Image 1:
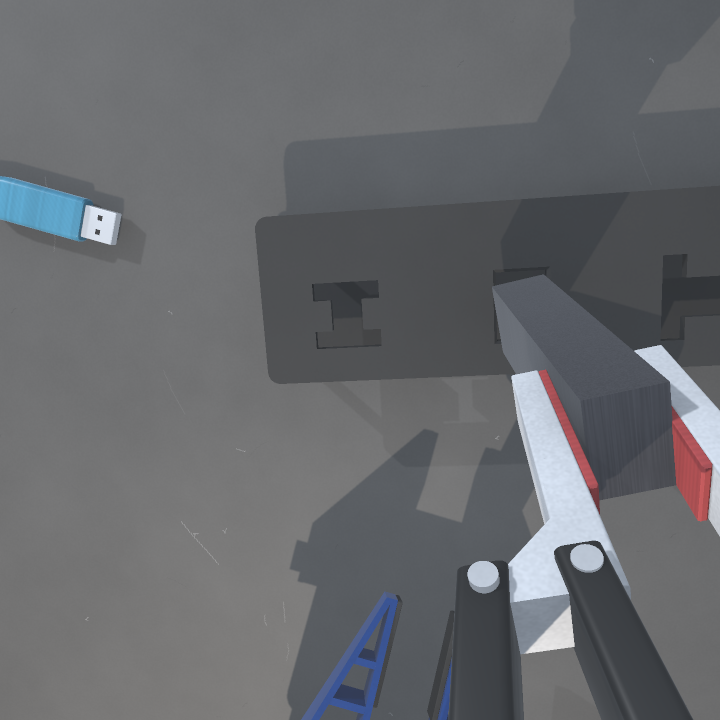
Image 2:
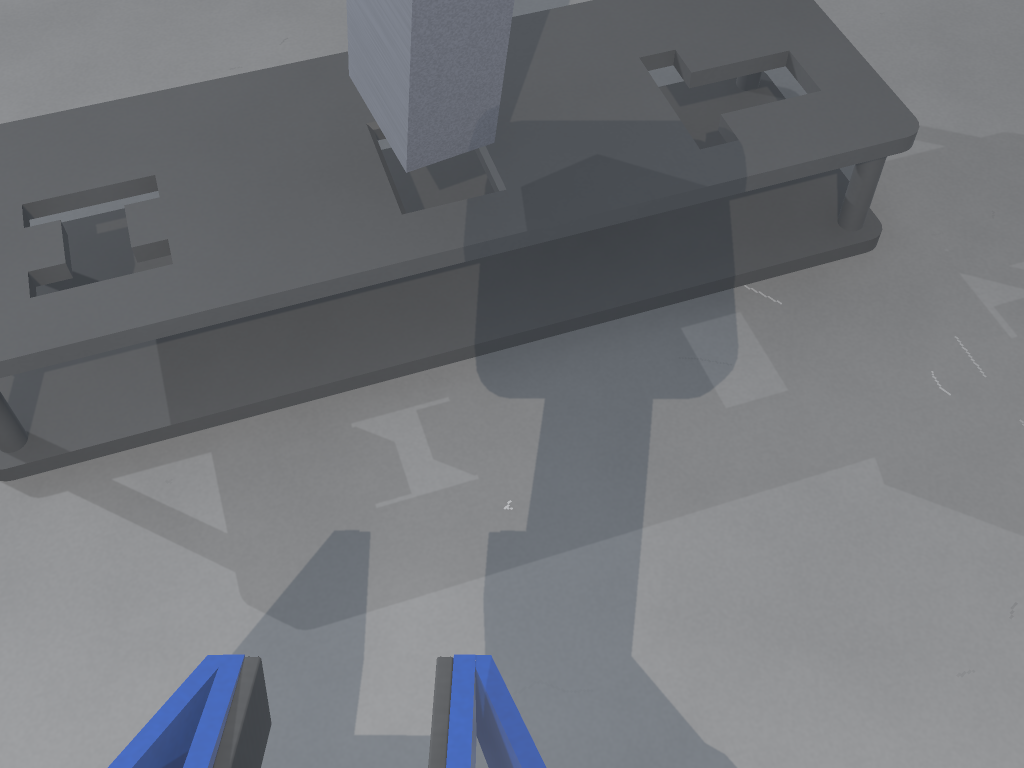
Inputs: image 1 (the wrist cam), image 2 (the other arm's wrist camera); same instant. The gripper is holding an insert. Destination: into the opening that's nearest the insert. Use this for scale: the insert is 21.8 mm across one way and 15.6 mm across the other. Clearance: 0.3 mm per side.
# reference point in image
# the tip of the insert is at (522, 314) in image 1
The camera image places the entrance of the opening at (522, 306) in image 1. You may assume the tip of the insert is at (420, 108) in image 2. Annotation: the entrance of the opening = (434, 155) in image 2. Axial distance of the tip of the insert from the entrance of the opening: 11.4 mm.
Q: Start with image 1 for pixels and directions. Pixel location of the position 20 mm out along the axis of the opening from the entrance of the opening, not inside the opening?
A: (534, 312)
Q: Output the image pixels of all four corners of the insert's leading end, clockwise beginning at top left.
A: (491, 286), (543, 274), (552, 341), (503, 352)
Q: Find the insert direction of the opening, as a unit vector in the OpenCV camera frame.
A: [0.08, -0.19, 0.98]
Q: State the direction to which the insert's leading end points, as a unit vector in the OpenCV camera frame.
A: [0.01, -0.37, 0.93]
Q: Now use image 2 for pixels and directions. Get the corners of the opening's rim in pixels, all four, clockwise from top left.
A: (372, 125), (460, 106), (499, 187), (406, 209)
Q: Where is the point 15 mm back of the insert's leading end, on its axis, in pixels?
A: (424, 39)
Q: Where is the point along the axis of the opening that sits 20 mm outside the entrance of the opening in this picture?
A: (425, 57)
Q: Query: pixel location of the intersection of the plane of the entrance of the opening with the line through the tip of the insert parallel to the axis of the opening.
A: (426, 162)
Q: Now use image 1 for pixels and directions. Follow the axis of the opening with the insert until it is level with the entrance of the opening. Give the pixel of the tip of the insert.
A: (516, 310)
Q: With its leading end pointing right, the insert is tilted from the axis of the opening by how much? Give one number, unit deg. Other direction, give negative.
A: -4.2
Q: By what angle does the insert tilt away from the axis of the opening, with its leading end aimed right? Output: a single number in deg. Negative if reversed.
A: -4.2
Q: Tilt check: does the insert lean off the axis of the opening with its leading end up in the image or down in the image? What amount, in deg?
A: 10.7° up
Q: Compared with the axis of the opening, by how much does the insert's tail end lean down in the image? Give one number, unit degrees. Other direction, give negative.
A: 10.7
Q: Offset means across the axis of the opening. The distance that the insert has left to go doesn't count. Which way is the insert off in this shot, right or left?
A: It's off to the left.
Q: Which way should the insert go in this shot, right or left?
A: It should go right.
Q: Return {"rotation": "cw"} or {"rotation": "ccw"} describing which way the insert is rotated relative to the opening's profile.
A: {"rotation": "ccw"}
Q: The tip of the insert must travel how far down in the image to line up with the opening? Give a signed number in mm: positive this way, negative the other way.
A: -1
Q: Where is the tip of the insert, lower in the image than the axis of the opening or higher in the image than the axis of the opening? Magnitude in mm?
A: 1 mm lower
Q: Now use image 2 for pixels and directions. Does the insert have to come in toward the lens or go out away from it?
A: out
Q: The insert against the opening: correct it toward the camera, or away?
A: away
